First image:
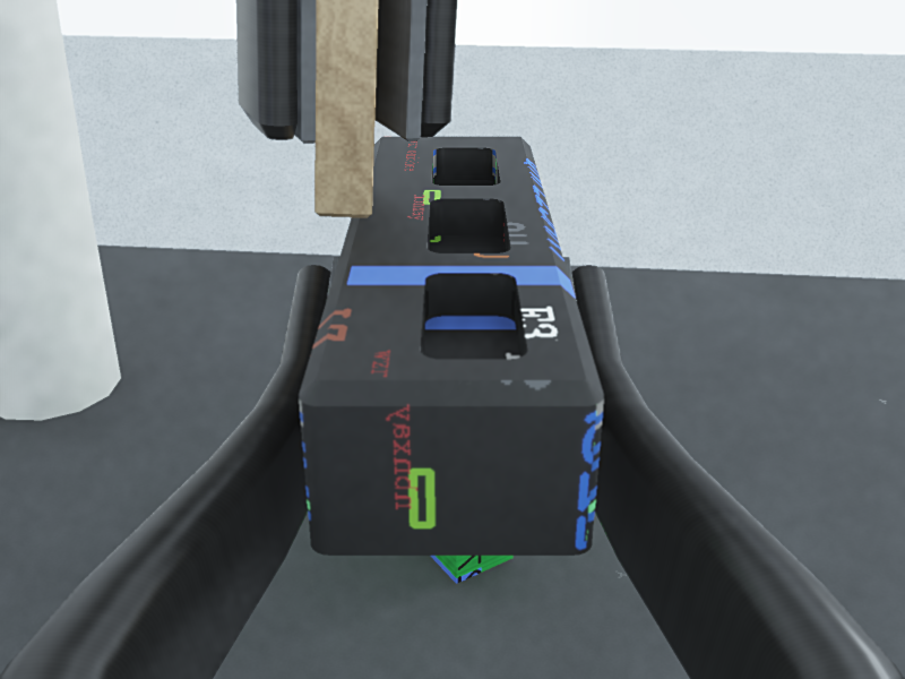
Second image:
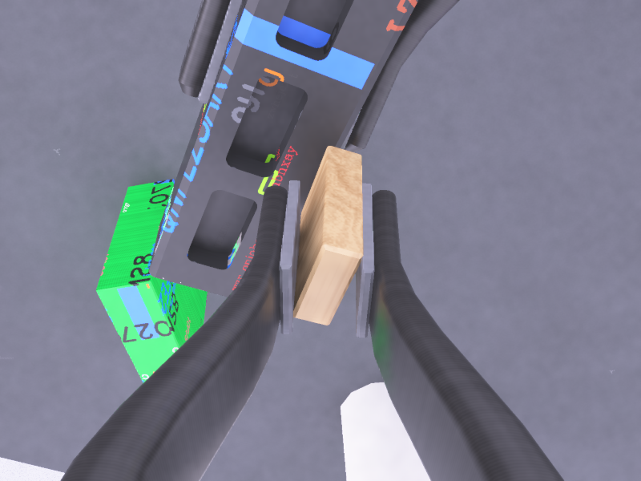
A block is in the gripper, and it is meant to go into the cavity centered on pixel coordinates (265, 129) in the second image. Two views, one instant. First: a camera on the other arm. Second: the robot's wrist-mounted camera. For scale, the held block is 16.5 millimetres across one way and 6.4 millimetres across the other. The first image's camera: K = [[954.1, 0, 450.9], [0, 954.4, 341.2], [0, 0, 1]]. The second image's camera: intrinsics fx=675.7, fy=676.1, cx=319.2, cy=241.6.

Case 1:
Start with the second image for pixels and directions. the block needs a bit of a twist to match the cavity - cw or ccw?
cw
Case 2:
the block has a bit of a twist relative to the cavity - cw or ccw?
ccw
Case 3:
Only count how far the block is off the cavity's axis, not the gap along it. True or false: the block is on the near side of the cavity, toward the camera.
False
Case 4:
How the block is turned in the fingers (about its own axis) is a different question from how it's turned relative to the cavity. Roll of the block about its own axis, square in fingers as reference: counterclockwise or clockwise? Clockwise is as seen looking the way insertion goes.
clockwise
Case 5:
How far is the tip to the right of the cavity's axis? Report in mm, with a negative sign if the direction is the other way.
11.3
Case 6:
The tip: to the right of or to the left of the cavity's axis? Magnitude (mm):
right, 11.3 mm
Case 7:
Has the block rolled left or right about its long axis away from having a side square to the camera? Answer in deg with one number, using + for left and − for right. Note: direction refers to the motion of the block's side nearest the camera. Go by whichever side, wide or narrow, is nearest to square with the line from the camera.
-17
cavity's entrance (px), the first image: (467, 223)
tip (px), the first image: (343, 199)
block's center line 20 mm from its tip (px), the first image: (346, 23)
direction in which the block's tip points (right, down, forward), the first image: [-0.06, 0.92, 0.40]
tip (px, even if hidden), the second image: (330, 184)
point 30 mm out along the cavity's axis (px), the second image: (260, 242)
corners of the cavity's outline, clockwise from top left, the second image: (260, 73), (311, 92), (270, 179), (223, 164)
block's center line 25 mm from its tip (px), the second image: (326, 280)
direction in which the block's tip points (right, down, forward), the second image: [0.04, -0.66, 0.75]
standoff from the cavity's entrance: 1.2 mm
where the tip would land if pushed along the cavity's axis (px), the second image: (330, 180)
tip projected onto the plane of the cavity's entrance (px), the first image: (344, 208)
